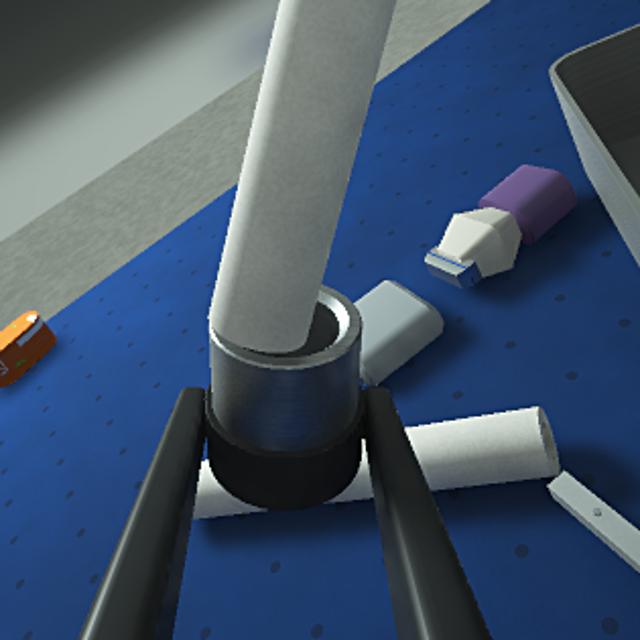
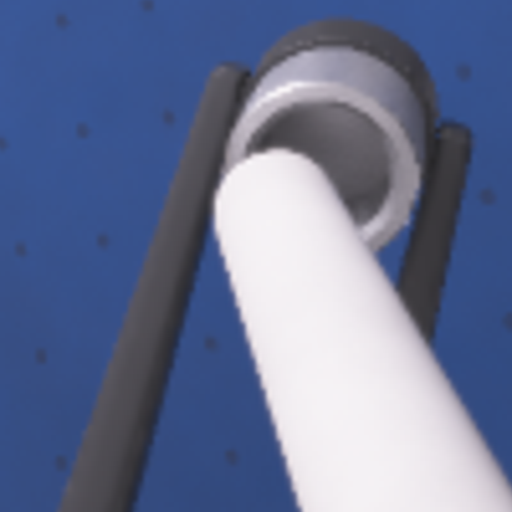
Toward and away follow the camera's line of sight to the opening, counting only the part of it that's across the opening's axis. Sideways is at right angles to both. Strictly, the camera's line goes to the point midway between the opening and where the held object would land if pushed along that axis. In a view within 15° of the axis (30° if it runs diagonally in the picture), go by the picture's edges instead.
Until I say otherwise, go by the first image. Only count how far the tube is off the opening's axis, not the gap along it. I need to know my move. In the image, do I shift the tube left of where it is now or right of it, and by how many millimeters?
Right of it, 5.2 mm
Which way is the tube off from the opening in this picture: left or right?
left
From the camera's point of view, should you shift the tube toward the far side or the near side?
The far side
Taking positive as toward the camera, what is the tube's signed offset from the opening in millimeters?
+6.2 mm
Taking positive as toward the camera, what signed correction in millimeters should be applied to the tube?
-6.2 mm
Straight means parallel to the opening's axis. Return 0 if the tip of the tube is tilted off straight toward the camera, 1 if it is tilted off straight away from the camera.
0
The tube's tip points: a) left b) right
a
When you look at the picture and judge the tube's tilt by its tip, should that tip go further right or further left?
The tip should go further right.
